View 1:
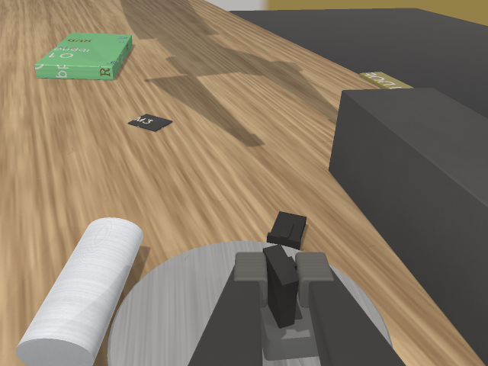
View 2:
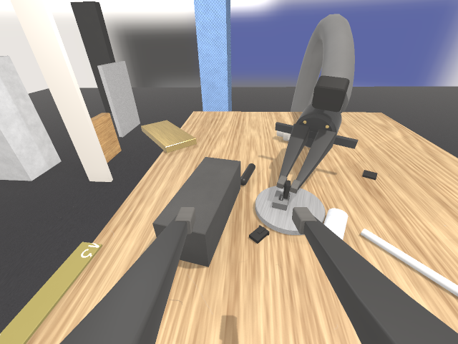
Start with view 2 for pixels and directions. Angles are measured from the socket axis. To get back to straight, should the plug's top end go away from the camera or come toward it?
Toward
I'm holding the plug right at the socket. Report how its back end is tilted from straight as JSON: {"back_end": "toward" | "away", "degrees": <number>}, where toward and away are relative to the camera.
{"back_end": "away", "degrees": 5}
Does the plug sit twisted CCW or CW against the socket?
It sits twisted 11° CCW.
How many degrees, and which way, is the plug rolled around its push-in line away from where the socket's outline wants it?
11° counterclockwise.
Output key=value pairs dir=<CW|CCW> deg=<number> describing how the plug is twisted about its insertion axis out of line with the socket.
dir=CCW deg=11
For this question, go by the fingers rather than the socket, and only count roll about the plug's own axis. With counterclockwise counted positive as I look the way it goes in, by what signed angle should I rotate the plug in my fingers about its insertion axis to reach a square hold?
-20°
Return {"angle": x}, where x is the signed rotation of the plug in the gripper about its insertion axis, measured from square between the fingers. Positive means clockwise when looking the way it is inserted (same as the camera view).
{"angle": -20}
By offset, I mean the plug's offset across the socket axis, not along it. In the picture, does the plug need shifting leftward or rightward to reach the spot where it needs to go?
It needs shifting leftward.
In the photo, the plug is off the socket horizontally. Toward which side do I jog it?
The left side
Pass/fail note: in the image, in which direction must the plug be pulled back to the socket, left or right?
Left
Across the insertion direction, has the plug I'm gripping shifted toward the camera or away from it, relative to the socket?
It has shifted away from the camera.
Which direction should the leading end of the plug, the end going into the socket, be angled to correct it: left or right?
right
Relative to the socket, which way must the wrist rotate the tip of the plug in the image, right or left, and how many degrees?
Right, 5 degrees
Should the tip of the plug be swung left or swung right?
It should be swung right.
